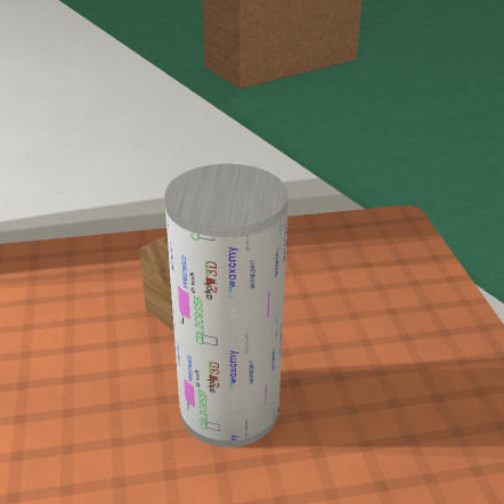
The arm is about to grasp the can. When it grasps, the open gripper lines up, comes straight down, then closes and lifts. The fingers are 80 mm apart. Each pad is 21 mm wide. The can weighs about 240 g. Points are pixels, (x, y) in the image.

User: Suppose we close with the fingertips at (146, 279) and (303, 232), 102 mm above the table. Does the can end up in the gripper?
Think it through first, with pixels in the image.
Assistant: Way in: clear.
The fingers overlap it by 32 mm from their tips.
Width at the pads: 52 mm
Once gripped, the pads press on it head-on.
Weight: about 240 g
Center of mass: (228, 312), 1 mm horizontally from the middle of where it's gripped
The pads can hold that.
Answer: Yes
